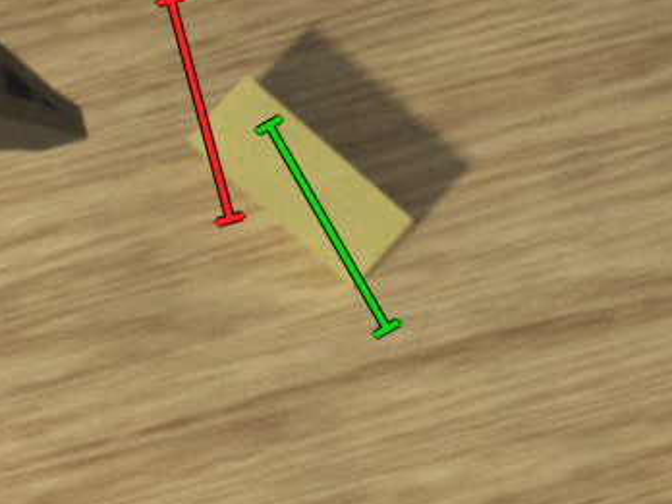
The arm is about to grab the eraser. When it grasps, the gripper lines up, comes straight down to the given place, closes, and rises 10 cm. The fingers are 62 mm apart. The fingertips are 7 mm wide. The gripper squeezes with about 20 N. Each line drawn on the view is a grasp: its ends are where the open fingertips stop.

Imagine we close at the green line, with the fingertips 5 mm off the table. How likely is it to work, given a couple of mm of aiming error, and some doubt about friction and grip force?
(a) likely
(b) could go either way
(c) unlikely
c
